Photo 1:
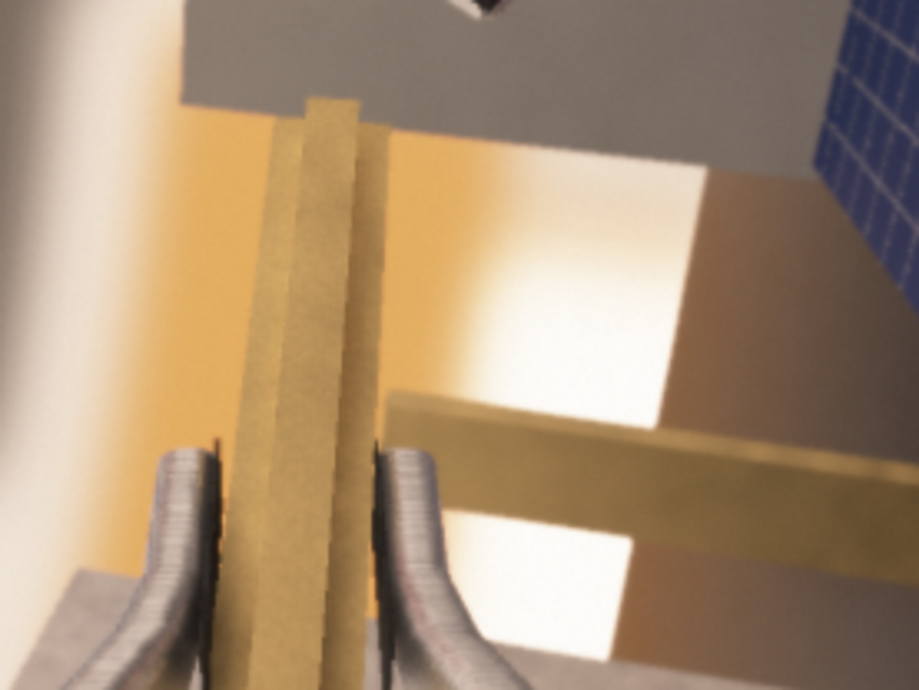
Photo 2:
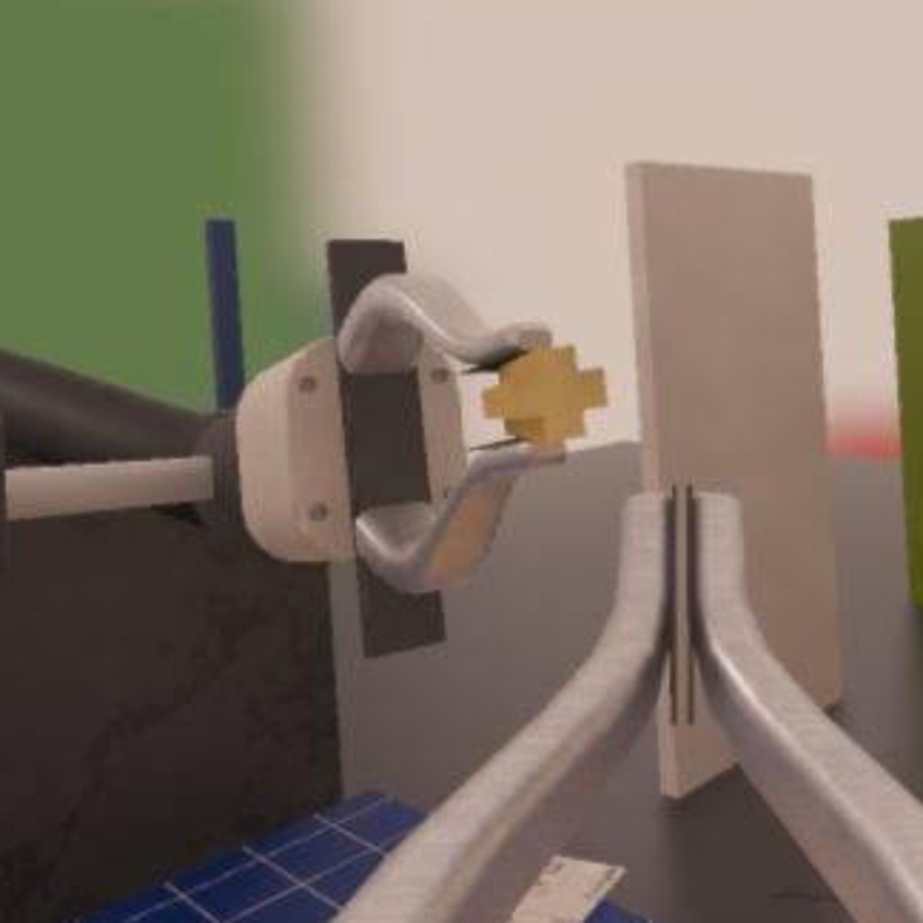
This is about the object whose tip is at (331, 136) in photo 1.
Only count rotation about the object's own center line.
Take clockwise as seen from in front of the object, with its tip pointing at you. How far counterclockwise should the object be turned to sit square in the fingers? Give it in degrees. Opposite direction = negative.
-1
